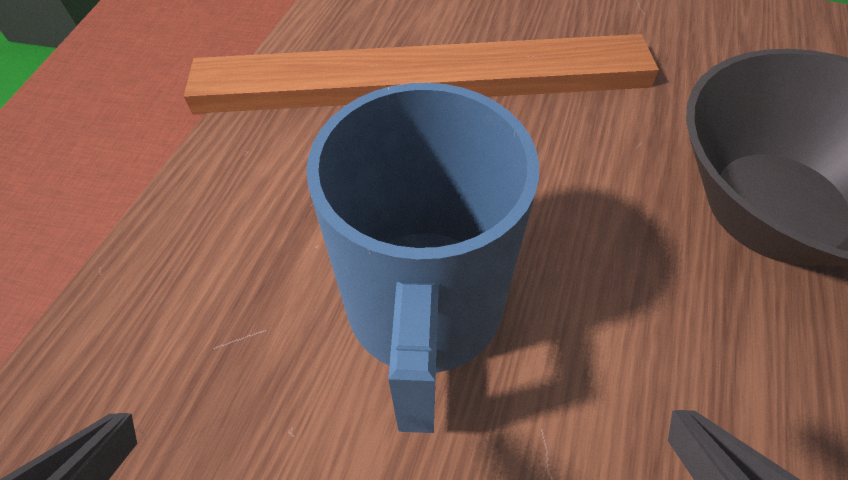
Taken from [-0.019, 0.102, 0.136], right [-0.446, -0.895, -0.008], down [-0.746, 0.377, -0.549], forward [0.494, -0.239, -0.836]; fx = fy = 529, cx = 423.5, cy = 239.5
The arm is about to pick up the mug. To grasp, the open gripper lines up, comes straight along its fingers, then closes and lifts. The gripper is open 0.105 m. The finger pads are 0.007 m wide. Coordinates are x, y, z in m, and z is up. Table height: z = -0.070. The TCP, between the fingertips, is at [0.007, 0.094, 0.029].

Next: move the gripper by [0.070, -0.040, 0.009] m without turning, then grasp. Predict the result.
The fingers miss it, and close on air.
